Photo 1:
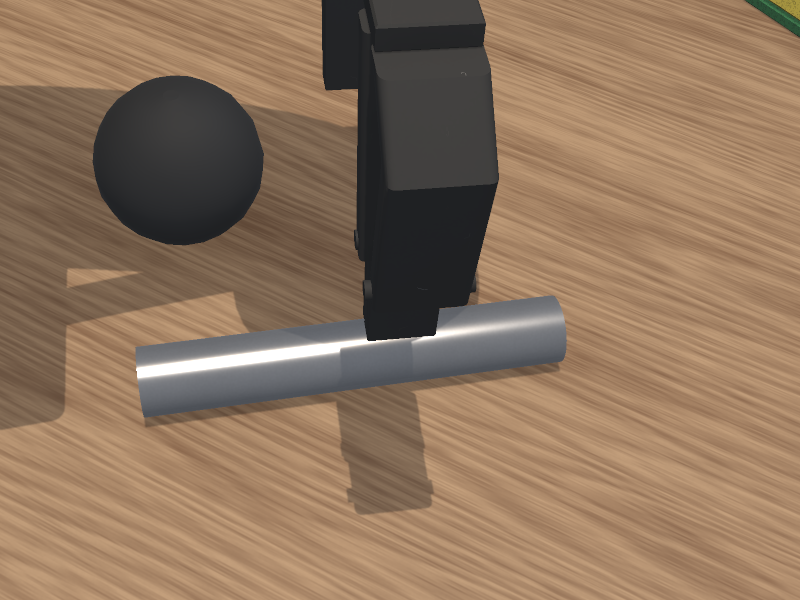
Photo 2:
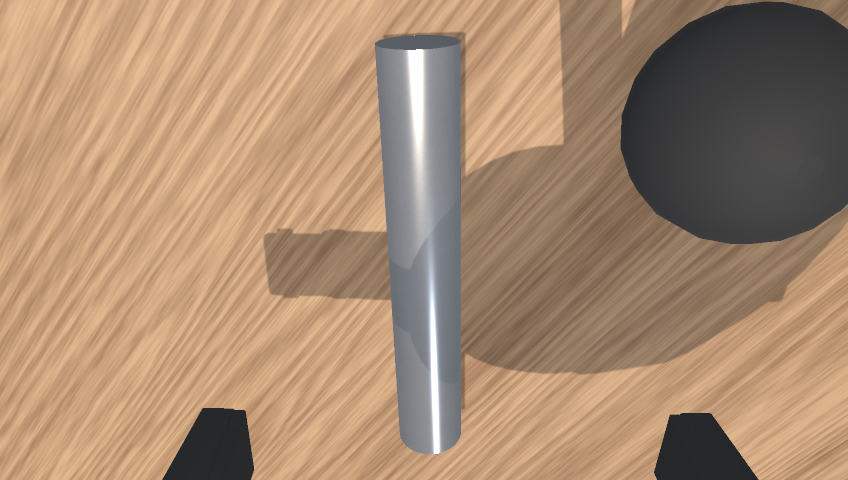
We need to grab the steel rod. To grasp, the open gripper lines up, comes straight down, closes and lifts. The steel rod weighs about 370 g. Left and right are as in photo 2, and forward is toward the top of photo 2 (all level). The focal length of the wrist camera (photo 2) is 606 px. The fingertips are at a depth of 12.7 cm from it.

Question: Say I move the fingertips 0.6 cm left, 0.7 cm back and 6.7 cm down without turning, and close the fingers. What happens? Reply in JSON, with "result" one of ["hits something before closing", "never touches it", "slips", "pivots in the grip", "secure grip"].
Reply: {"result": "secure grip"}
